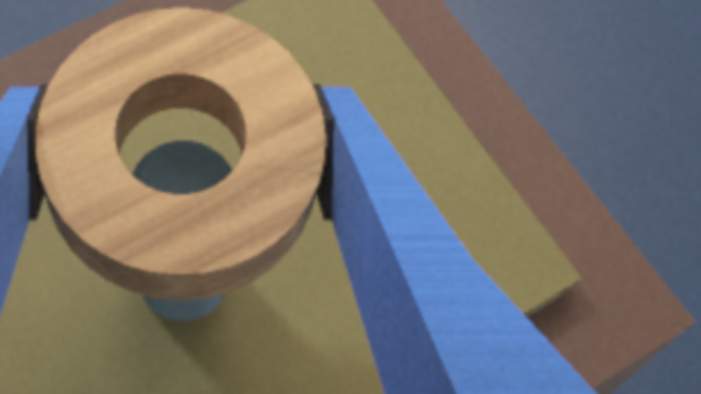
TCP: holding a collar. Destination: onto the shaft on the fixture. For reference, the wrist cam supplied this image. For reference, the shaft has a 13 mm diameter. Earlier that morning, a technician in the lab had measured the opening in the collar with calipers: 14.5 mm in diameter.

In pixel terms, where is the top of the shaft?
(183, 186)
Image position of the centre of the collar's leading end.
(180, 165)
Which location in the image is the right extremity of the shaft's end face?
(227, 186)
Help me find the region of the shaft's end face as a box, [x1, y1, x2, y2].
[139, 145, 226, 228]
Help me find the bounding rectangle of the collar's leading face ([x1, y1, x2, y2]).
[43, 45, 317, 300]
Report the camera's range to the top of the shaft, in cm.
14.7 cm
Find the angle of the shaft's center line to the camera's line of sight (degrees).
22
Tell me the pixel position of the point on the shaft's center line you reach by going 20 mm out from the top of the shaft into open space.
(183, 112)
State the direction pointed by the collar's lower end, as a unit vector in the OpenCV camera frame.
[0.00, 0.56, 0.83]
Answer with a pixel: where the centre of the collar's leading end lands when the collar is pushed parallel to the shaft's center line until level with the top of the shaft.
(180, 181)
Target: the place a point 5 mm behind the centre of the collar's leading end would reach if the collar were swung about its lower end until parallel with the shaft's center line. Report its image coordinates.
(180, 147)
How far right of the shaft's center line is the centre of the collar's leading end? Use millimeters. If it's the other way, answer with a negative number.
-0.3
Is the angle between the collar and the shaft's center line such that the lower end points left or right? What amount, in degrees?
0 deg
